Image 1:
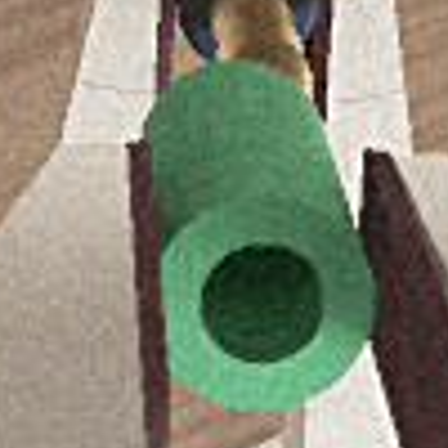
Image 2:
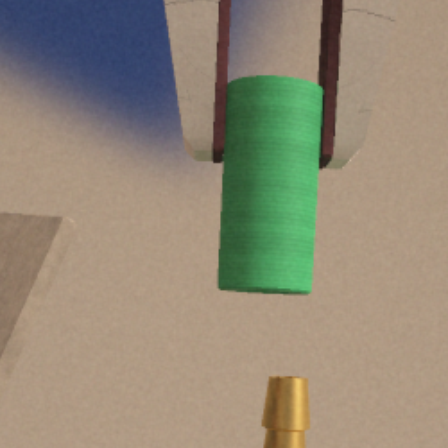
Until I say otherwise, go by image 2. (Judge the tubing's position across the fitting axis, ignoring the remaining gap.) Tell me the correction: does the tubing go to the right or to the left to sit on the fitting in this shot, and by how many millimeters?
To the right, 3.8 millimeters
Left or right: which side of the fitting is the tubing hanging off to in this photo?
left
